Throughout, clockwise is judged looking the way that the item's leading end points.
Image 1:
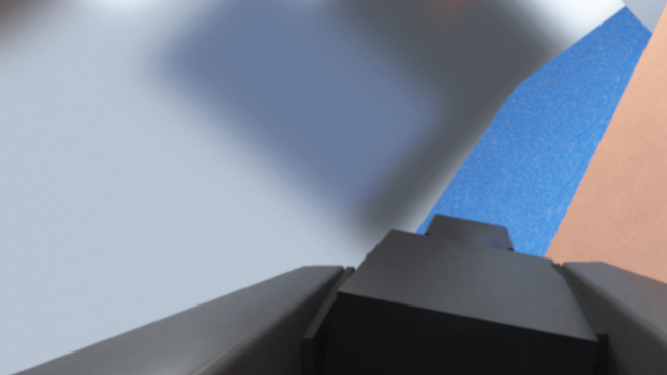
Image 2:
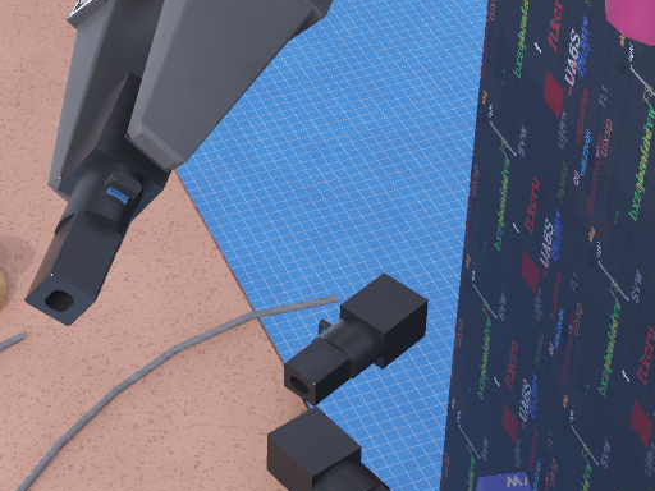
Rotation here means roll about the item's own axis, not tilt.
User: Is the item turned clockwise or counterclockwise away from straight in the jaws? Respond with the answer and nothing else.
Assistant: clockwise
